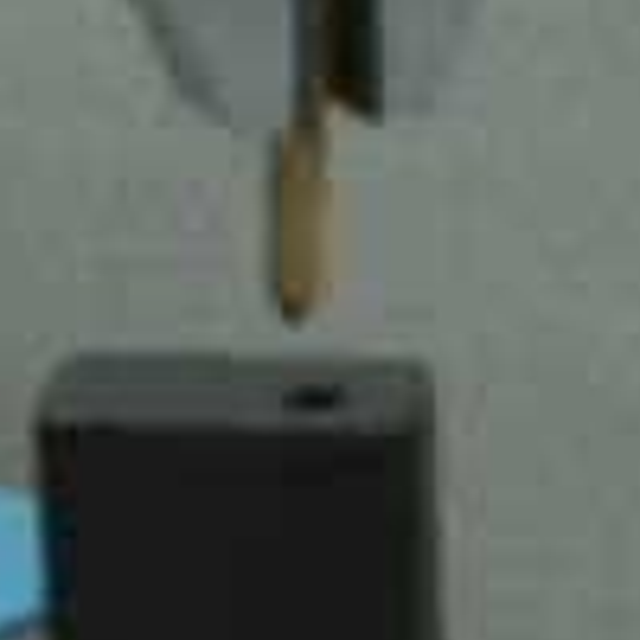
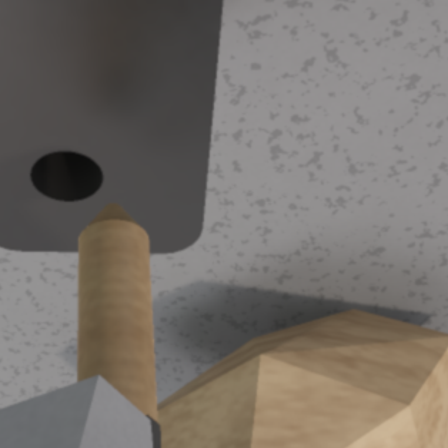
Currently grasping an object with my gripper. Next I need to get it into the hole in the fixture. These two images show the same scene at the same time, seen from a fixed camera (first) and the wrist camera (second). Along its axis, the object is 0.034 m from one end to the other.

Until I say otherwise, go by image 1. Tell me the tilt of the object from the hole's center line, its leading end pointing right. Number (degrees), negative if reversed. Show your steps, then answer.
Leading end at (292, 324)
10 mm back along its center line: (294, 230)
If it were straight, that would be at (288, 231)
The difference has a component of 6.3 px right
At about 9.85 px/mm, that's 6.3 / 9.85 = 0.6 mm
Its tail end leans asin(0.6 / 10) = 3° that way, so its leading end points left
Answer: -3

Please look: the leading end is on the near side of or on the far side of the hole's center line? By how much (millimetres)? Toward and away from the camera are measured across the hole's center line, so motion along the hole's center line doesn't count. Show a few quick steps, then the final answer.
Image 1: leading end at (292, 324), hole at (314, 398)
Image 2: leading end at (112, 208), hole at (66, 176)
Let g be the gap along the axis, d the offset away from image 1's camera, and s the offset to the right in image 1
s ≈ -1.9 mm
In image 1 it looks 7.6 mm out along the axis: 0.94 g + 0.33 d = 7.6
In image 2 it looks 4.3 mm across the axis (right is positive): 0.97 d + 0.26 s = 4.3
Solving: g = 6.4 mm, d = 4.9 mm
Answer: 4.9 mm to the far side

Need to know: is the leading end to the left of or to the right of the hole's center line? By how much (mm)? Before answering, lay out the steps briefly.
Leading end at (292, 324), hole at (314, 398)
Gap along the axis ≈ 6.3 mm
Pushed straight in, it lands at (294, 383)
Its miss has a component of 18.9 px left
Scale that way ≈ 9.78 px/mm
Offset = 18.9 / 9.78 = 1.9 mm
Answer: 1.9 mm left

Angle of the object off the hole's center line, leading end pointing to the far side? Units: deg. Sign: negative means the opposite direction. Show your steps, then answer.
Leading end at (292, 324)
10 mm back along its center line: (294, 230)
If it were straight, that would be at (288, 231)
The difference has a component of 0.8 px to the far side
At about 3.04 px/mm, that's 0.8 / 3.04 = 0.3 mm
Its tail end leans asin(0.3 / 10) = 2° that way, so its leading end points to the near side
Answer: -2

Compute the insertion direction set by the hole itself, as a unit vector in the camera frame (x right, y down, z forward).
[0.00, 0.90, 0.43]

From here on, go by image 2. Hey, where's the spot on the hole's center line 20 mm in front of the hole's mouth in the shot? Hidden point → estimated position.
(52, 358)

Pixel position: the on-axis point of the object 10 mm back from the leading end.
(114, 305)

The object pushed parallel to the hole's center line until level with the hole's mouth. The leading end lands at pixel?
(114, 156)
